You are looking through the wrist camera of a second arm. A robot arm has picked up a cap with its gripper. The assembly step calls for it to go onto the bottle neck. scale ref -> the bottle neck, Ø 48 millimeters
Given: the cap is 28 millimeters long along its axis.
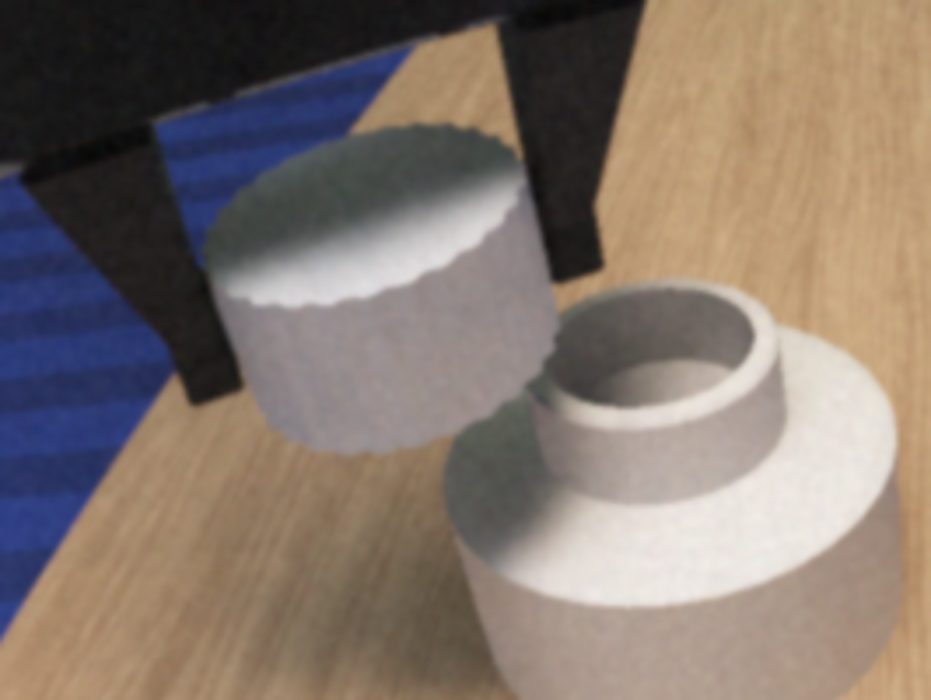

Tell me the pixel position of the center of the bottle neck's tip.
(649, 344)

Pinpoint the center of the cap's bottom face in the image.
(404, 348)

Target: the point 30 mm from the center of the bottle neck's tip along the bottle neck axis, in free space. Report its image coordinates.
(626, 201)

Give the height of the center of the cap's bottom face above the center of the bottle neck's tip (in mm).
17.5

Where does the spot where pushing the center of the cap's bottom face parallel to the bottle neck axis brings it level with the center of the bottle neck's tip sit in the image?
(428, 430)

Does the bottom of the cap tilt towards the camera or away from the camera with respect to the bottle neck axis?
Away

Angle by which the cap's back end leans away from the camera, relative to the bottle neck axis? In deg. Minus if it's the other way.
-3

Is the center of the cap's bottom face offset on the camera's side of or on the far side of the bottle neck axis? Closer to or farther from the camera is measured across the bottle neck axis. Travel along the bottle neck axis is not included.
Camera's side

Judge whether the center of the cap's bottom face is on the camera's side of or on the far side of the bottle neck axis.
Camera's side

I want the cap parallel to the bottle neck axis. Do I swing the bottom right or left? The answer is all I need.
Left
